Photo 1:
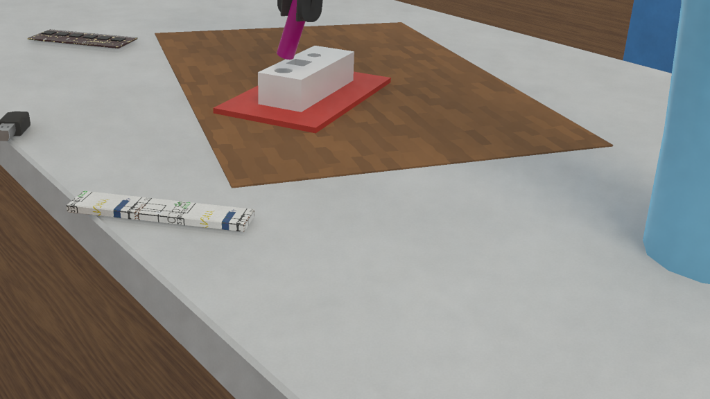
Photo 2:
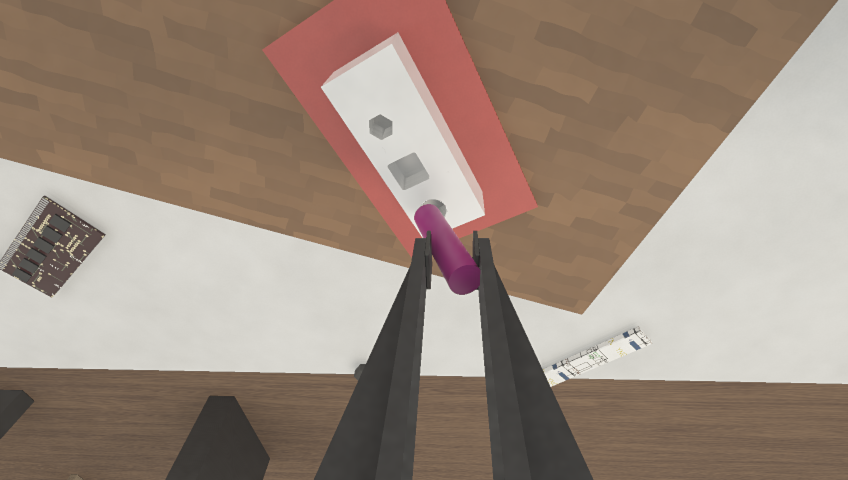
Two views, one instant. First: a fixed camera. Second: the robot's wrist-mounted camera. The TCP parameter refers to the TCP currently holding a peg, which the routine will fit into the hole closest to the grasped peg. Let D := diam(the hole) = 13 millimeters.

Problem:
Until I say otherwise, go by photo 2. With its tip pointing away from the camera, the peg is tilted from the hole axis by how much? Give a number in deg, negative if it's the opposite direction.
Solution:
+9
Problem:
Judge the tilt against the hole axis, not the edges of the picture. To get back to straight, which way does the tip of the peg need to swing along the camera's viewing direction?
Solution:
Toward the camera
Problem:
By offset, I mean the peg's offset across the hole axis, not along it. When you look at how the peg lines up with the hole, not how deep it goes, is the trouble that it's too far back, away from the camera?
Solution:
No
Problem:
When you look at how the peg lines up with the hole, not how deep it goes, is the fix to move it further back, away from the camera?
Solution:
Yes
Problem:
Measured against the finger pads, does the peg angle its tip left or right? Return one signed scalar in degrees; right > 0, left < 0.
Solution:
-18
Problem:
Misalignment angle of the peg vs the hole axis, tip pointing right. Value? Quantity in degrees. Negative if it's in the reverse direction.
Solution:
-17
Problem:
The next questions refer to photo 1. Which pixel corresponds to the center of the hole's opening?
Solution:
(283, 70)
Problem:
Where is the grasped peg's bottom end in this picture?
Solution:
(285, 55)
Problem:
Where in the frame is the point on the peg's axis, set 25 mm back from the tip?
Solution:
(295, 23)
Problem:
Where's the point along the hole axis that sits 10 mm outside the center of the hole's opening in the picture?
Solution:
(283, 56)
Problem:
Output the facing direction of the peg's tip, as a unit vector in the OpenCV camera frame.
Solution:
[-0.32, 0.78, 0.54]
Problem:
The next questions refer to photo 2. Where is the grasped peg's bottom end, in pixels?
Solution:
(427, 216)
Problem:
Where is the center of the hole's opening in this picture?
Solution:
(433, 211)
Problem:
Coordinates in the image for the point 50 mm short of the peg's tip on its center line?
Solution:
(461, 273)
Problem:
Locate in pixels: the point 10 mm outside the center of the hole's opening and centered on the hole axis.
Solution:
(432, 222)
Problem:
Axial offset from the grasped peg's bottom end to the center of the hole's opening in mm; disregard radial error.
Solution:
10.1 mm
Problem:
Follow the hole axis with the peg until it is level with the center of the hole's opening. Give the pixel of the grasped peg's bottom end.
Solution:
(428, 205)
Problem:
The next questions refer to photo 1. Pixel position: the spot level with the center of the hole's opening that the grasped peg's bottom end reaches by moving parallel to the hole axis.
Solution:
(285, 68)
